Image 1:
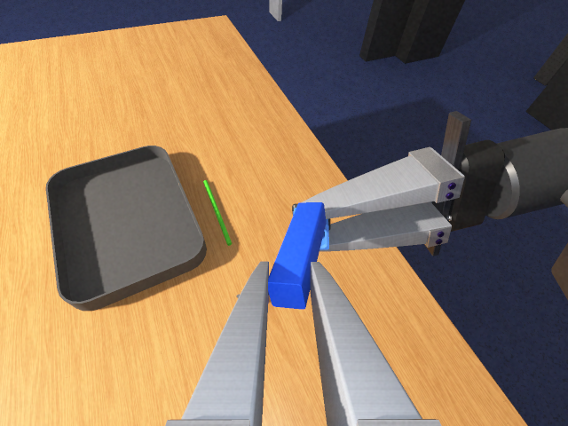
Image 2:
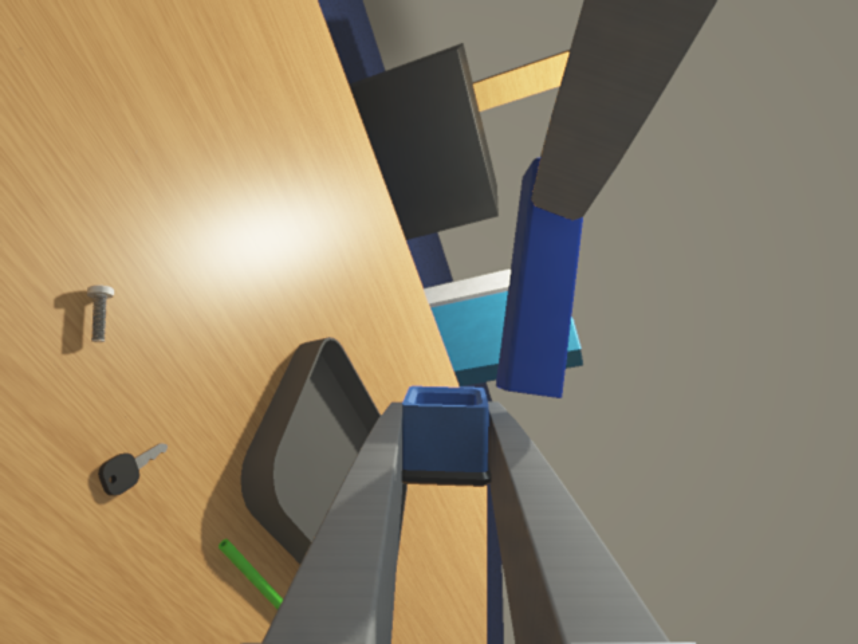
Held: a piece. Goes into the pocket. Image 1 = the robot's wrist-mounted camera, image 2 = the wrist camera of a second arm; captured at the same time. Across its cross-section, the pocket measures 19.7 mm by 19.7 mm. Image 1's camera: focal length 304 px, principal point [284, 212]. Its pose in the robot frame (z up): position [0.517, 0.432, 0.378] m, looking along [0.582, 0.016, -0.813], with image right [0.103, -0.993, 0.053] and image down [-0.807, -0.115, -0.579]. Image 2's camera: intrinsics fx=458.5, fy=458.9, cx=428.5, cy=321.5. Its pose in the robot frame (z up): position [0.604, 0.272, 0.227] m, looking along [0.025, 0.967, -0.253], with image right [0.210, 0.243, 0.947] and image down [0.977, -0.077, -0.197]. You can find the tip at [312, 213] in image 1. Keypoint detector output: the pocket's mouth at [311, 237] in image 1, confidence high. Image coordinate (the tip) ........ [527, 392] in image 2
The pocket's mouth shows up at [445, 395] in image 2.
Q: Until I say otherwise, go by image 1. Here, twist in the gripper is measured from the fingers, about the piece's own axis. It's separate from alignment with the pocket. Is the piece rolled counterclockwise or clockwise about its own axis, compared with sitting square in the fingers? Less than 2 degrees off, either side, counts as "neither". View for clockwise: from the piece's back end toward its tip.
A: Counterclockwise
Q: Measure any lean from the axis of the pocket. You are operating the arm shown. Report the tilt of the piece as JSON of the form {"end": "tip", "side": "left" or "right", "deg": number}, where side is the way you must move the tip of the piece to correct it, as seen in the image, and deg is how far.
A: {"end": "tip", "side": "left", "deg": 9}
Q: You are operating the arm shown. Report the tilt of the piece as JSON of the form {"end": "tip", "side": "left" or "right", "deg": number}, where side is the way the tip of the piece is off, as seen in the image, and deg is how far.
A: {"end": "tip", "side": "right", "deg": 9}
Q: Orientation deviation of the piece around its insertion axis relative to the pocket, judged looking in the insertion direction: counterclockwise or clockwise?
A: counterclockwise
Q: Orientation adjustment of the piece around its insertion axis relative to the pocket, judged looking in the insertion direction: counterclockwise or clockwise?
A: clockwise
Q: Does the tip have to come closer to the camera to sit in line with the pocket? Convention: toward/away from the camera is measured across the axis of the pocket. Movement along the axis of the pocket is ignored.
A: No
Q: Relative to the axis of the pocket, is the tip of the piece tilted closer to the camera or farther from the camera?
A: Farther
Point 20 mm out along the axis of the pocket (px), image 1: [310, 259]
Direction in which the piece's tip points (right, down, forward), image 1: [0.25, -0.56, 0.79]
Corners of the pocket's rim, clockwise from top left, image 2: [417, 387], [475, 389], [478, 404], [412, 402]
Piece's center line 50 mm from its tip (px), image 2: [546, 236]
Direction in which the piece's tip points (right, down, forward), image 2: [-0.14, 0.99, -0.06]
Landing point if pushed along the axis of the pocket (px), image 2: [526, 399]
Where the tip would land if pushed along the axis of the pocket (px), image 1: [312, 211]
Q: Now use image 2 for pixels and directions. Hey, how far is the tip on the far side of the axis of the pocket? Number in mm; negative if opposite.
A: -0.3
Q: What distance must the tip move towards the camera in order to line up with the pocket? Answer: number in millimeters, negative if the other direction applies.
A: -0.3
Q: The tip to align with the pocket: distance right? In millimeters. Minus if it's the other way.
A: -25.5
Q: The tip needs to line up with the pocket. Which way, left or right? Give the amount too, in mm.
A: Left, 25.5 mm
